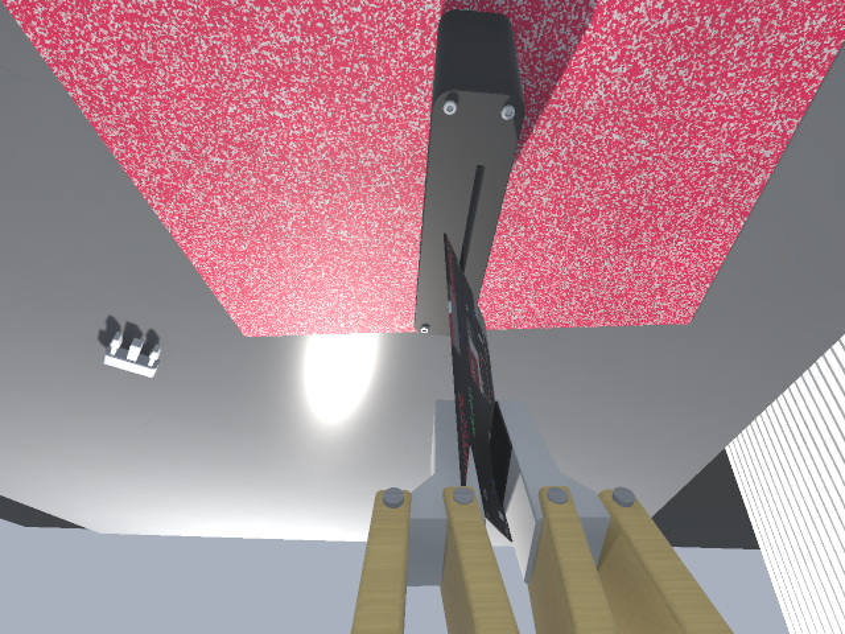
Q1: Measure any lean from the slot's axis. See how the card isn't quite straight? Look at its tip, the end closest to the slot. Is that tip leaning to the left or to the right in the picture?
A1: Left
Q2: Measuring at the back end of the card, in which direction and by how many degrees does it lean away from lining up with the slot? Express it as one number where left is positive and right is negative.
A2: -4°
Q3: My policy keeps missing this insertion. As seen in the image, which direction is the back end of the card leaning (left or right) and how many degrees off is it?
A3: Right, 4 degrees
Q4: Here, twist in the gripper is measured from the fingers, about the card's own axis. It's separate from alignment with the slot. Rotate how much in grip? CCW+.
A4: -24°
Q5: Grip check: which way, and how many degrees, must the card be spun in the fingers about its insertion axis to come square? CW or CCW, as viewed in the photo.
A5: CW 24°
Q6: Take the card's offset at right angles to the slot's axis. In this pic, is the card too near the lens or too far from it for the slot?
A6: Too far
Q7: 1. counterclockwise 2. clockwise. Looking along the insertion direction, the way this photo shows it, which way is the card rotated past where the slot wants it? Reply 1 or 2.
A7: 1
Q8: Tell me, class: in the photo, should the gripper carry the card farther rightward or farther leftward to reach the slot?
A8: It should carry it farther rightward.
